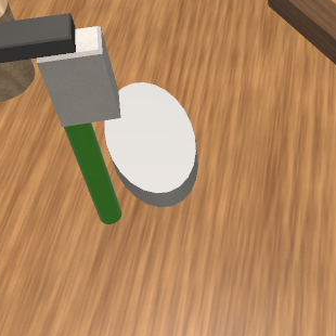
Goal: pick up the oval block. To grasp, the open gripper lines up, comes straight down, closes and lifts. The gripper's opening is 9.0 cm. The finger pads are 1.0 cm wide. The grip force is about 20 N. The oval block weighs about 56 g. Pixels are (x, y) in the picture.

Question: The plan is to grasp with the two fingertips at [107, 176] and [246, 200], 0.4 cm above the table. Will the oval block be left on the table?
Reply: Yes
